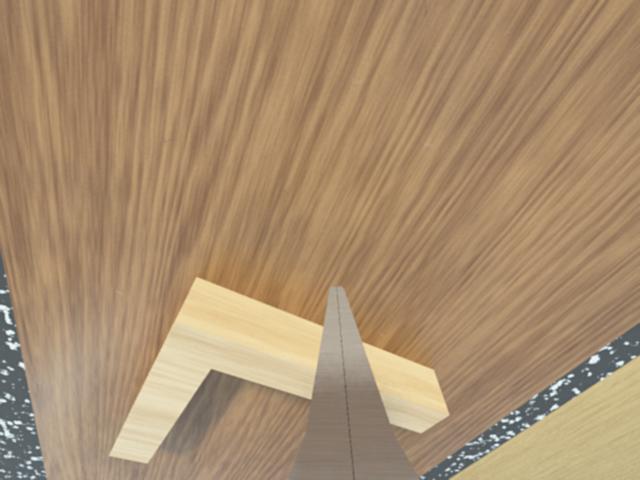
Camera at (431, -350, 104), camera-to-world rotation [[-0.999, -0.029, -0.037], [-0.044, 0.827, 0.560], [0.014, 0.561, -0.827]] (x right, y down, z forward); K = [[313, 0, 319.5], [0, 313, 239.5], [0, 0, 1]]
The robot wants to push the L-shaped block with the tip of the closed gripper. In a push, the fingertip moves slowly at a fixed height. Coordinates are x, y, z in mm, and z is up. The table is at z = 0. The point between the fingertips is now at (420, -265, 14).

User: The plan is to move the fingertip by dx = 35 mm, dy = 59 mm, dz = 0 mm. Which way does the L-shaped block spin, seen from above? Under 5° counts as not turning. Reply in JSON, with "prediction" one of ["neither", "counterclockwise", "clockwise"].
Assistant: {"prediction": "neither"}

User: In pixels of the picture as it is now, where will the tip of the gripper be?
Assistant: (256, 377)

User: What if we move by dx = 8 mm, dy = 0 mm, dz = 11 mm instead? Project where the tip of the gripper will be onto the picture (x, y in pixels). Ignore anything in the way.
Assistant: (316, 312)
